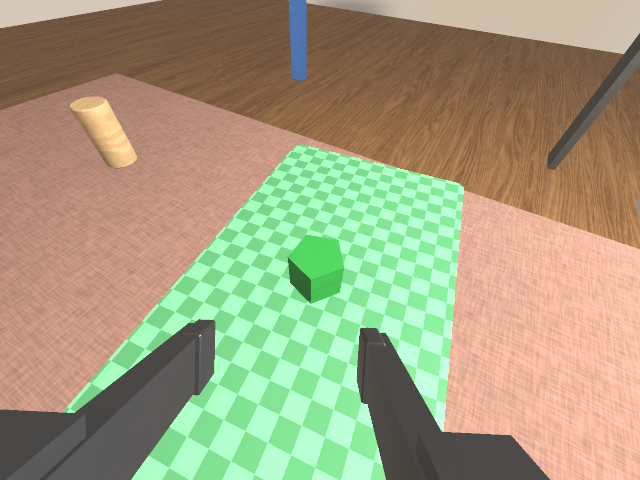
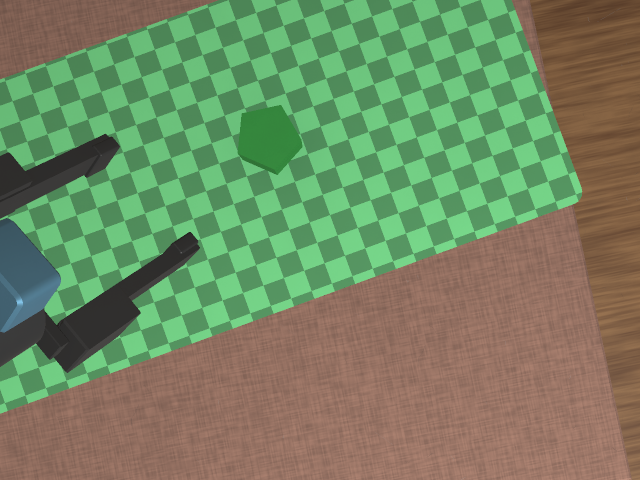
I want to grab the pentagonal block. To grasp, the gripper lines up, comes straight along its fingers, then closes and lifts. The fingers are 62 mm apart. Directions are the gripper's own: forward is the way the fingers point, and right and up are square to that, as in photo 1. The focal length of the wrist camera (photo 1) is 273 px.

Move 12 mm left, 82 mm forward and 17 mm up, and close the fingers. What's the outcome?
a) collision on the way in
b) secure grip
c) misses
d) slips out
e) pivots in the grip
a

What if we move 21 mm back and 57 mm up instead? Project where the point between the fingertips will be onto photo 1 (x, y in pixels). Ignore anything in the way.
[285, 220]

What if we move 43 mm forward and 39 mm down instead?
[293, 378]
